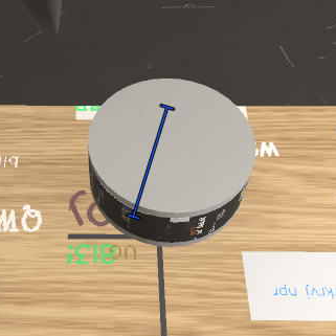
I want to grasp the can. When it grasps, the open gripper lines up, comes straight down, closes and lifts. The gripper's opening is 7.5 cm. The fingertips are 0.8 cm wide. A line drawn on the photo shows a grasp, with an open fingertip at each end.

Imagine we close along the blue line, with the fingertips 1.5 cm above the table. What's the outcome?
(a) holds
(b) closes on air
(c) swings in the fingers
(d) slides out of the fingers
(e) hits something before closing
e
